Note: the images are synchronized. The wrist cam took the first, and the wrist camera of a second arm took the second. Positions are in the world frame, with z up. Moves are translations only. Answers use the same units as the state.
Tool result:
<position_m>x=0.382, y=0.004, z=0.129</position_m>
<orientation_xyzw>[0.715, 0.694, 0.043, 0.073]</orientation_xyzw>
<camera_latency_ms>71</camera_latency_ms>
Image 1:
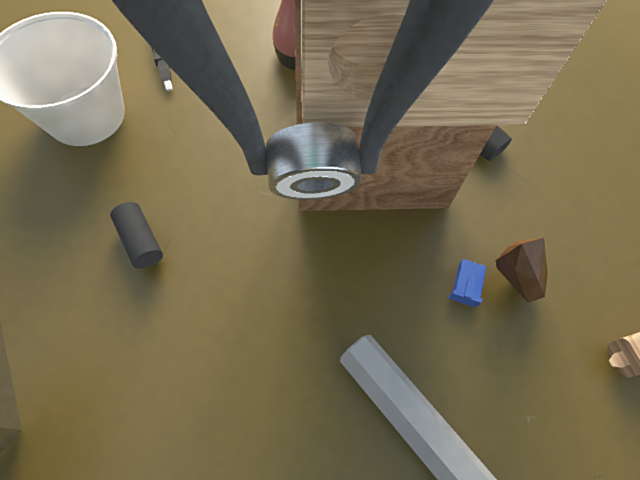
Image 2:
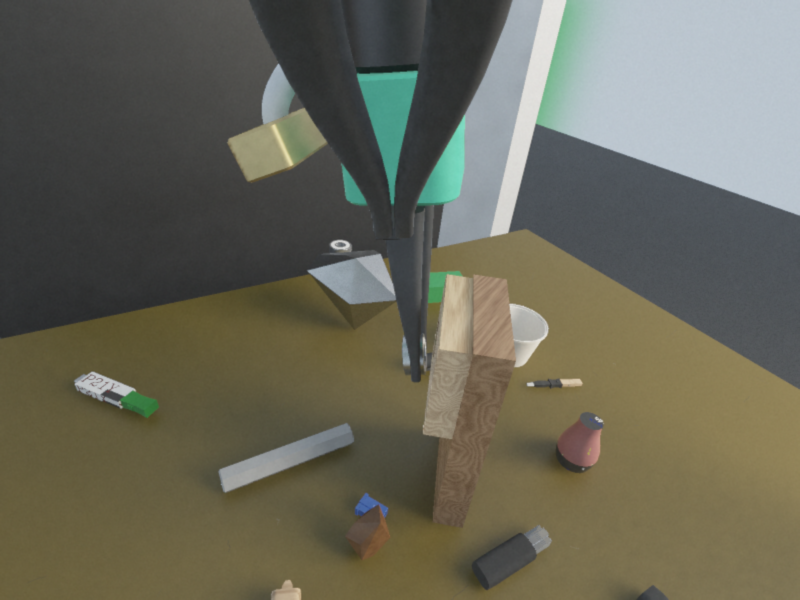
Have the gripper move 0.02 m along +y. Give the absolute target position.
x=0.382, y=0.024, z=0.129
